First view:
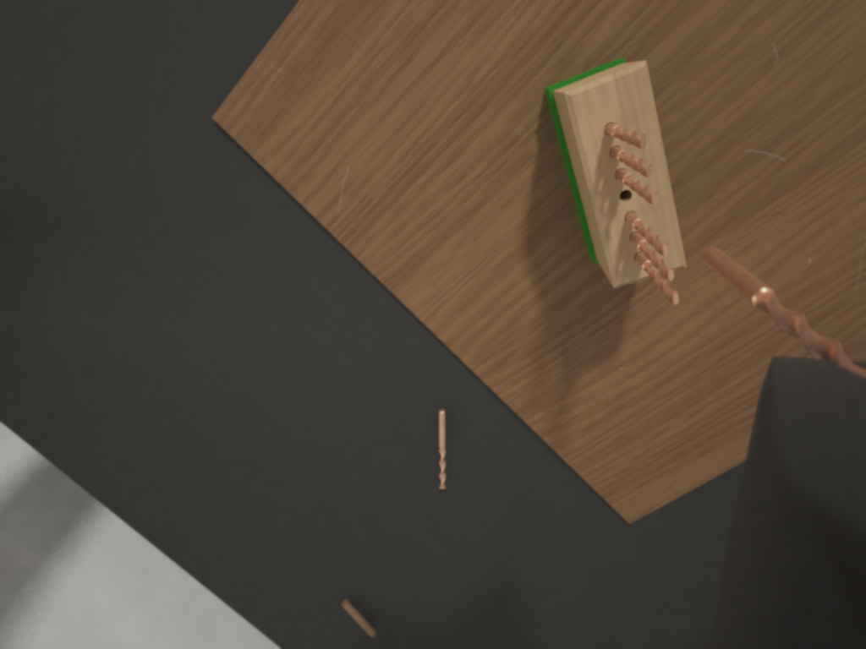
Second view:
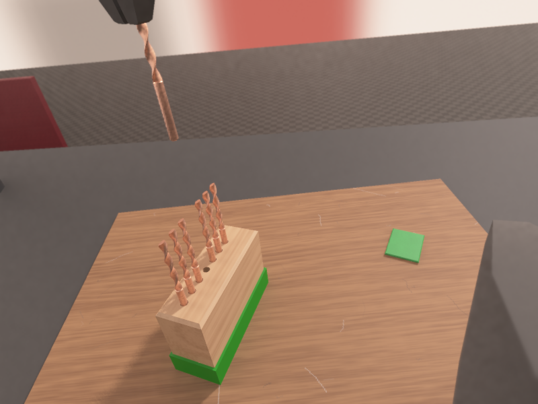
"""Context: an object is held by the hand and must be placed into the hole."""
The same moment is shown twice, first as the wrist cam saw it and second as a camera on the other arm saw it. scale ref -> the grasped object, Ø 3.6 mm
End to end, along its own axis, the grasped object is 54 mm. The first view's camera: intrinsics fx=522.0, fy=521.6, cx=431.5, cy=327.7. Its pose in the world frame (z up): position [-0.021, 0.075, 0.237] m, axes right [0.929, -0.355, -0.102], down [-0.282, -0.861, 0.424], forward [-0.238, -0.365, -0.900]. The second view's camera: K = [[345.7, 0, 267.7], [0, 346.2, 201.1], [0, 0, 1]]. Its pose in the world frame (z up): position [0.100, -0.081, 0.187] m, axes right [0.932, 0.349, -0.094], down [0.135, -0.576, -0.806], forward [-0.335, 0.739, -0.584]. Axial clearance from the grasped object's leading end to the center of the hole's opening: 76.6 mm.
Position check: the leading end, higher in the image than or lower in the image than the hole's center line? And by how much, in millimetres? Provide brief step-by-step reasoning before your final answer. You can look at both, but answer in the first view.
Leading end at [711, 255], hole at [625, 195]
Gap along the axis ≈ 76.6 mm
Pushed straight in, it lands at [626, 187]
Its miss has a component of 7.8 px toward the top of the picture
Scale that way ≈ 3.01 px/mm
Offset = 7.8 / 3.01 = 2.6 mm
So: Higher, 2.6 mm
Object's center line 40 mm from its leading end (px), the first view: [816, 341]
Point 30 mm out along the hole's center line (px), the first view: [649, 215]
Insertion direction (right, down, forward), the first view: [0.10, -0.42, 0.90]
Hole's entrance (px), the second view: [206, 269]
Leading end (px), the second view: [174, 139]
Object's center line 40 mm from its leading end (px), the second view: [144, 36]
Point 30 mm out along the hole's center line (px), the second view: [194, 227]
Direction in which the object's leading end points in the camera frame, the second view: [0.11, 0.81, 0.58]
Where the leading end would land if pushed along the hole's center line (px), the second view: [209, 266]
